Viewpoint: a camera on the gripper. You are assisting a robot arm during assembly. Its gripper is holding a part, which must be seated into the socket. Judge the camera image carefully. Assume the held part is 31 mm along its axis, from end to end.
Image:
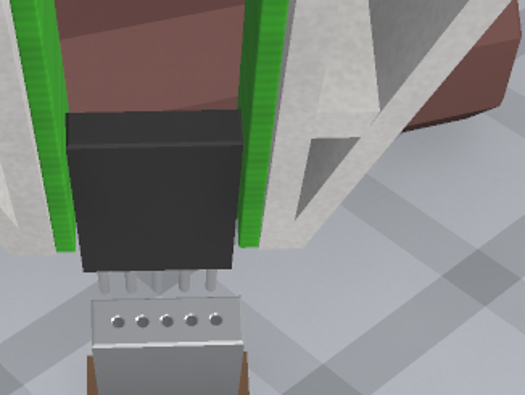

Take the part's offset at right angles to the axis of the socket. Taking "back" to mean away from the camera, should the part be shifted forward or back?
back
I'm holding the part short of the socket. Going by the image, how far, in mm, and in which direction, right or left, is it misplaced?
1.2 mm, left
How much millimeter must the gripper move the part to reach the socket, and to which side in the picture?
1.2 mm to the right
